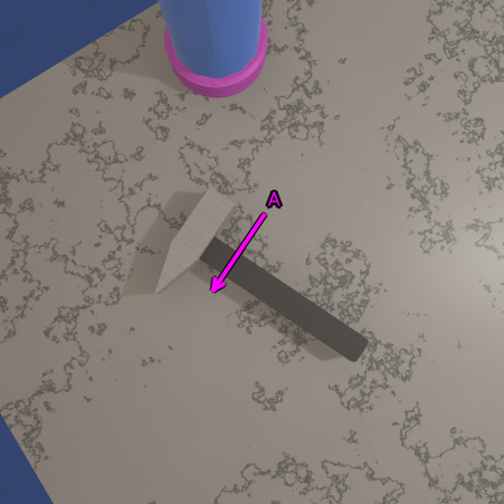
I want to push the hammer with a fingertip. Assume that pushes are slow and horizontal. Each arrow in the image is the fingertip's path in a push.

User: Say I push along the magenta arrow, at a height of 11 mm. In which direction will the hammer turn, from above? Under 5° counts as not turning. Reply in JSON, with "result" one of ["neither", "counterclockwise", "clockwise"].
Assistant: {"result": "clockwise"}
